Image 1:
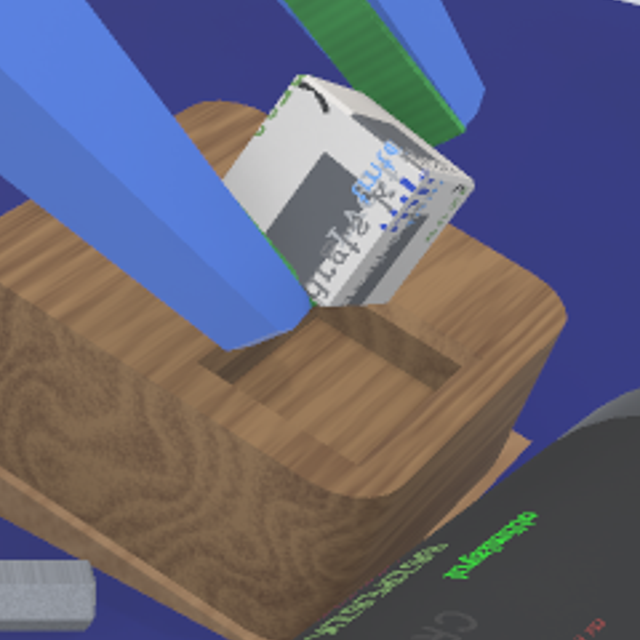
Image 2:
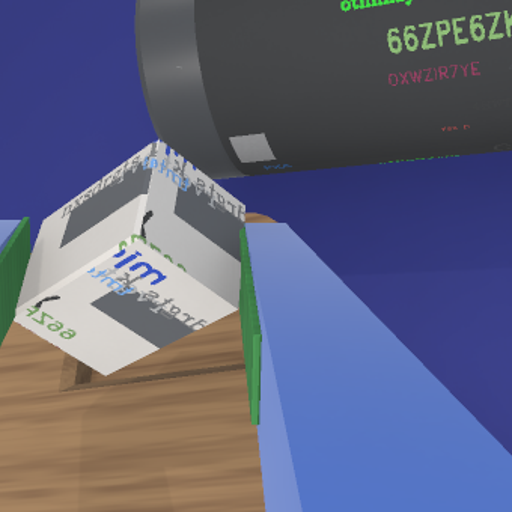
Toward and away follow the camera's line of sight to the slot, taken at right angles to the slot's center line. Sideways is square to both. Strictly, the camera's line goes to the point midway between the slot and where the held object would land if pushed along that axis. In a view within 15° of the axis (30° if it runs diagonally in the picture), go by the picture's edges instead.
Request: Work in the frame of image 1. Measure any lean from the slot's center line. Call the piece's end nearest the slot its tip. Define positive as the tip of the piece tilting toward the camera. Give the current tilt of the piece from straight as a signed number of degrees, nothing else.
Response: 23
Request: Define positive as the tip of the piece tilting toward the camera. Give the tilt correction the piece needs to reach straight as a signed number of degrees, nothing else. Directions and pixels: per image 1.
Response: -23
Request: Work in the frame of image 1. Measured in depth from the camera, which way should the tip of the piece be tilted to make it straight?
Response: Away from the camera
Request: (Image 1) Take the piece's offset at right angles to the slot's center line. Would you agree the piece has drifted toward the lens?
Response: Yes
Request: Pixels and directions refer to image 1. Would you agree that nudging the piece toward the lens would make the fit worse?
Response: Yes
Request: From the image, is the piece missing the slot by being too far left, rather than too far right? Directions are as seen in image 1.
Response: Yes
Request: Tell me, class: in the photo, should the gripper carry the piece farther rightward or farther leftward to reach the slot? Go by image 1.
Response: It should carry it farther rightward.
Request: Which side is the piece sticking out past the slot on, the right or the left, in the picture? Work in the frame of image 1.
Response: left
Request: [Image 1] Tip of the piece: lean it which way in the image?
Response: Right
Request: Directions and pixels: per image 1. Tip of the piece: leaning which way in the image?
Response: Left
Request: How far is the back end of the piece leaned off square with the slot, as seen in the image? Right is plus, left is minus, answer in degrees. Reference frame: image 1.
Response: 15°
